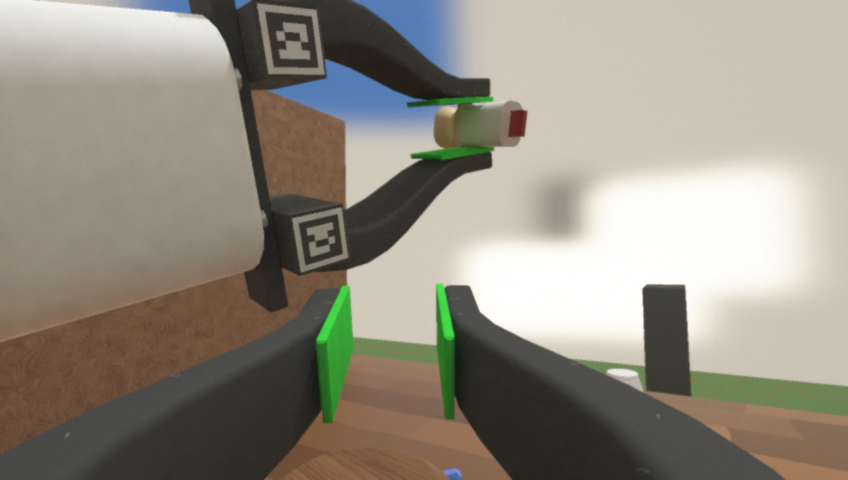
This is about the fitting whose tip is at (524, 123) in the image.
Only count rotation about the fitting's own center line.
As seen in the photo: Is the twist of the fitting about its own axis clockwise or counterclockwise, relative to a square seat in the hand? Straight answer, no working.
clockwise
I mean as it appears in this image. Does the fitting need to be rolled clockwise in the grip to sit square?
no
